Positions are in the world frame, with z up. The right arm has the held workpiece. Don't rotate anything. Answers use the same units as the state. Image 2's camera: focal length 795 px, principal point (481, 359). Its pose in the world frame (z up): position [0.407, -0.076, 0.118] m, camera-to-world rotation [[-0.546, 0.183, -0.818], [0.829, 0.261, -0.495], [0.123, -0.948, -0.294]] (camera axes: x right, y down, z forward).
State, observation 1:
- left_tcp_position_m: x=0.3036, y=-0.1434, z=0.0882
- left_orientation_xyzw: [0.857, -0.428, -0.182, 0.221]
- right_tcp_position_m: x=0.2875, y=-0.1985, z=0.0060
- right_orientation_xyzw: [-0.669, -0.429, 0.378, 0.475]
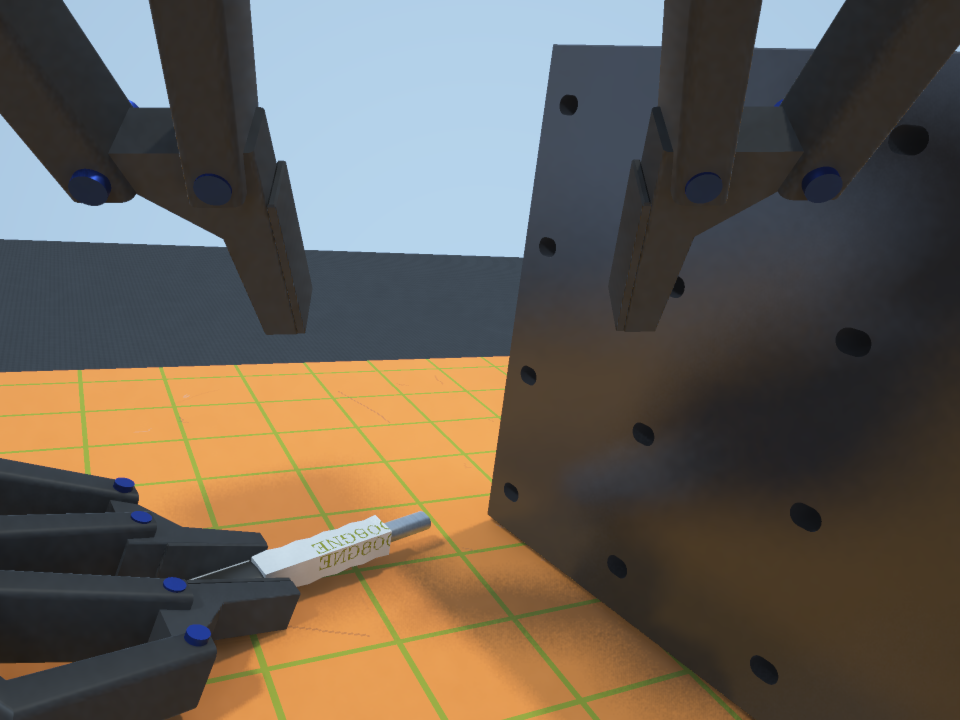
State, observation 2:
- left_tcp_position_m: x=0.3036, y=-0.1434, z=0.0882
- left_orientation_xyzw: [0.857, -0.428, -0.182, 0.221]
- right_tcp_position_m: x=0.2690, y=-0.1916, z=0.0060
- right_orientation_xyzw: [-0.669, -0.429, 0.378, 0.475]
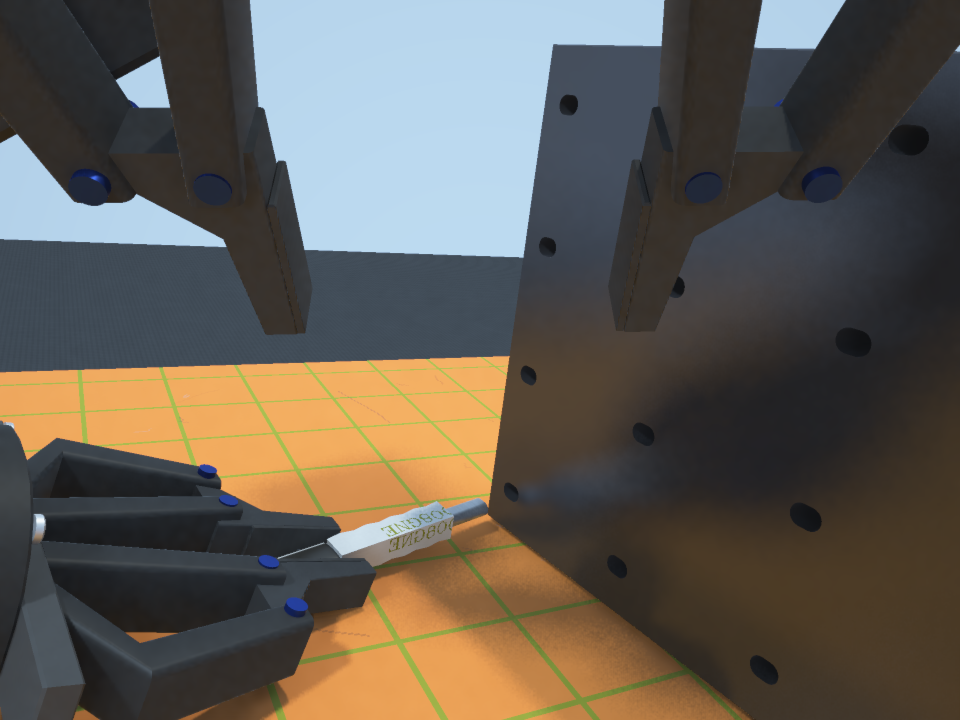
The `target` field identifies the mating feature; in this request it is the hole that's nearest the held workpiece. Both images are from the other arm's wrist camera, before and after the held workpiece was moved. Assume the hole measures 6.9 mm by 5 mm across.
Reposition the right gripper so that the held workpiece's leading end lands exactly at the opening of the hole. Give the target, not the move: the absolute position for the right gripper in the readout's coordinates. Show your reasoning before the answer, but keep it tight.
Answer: Now at x=0.2690, y=-0.1916, z=0.0060
Move by x=-0.0056, y=0.0059, z=0.0049
x: 0.2690 - 0.0056 = 0.2634
y: -0.1916 + 0.0059 = -0.1857
z: 0.0060 + 0.0049 = 0.0109
Final answer: x=0.2634, y=-0.1857, z=0.0109

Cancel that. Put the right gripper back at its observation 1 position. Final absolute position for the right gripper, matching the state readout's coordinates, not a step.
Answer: x=0.2875, y=-0.1985, z=0.0060
